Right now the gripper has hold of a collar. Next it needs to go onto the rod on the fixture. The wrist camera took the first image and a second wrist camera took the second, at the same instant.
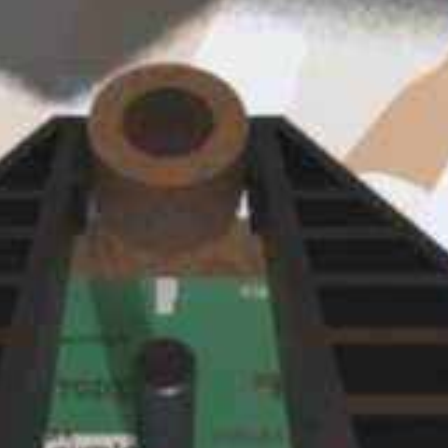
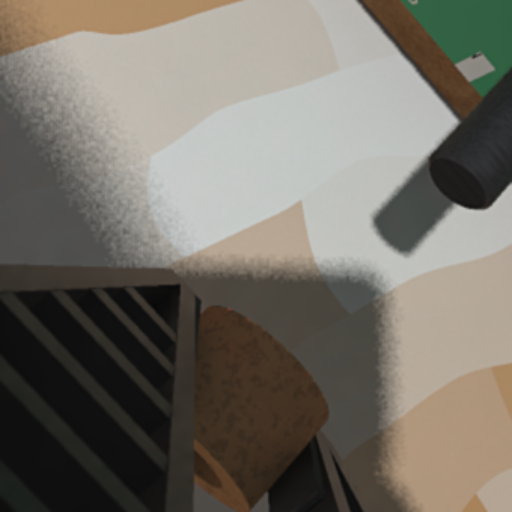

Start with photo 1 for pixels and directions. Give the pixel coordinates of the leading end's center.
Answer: (168, 193)
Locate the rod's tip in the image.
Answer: (164, 363)
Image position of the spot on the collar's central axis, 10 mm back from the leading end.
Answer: (168, 142)
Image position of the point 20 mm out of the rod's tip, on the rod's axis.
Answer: (164, 286)
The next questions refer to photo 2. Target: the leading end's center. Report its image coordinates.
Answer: (266, 363)
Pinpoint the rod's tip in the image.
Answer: (457, 184)
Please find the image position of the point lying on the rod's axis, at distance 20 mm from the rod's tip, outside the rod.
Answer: (352, 301)
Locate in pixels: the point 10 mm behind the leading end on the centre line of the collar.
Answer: (207, 428)
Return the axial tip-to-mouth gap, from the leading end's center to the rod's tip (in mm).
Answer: 30 mm
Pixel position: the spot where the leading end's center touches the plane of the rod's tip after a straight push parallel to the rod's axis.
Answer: (422, 191)
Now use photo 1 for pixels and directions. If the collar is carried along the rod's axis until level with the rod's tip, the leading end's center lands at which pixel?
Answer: (168, 318)
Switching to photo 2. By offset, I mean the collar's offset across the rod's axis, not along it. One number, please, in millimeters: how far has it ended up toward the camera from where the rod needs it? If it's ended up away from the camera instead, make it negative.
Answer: -7 mm
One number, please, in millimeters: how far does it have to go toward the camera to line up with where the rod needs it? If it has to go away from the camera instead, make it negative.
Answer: +7 mm
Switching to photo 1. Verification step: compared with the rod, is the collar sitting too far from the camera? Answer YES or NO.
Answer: YES
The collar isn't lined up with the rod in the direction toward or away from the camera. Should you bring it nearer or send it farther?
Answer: Nearer
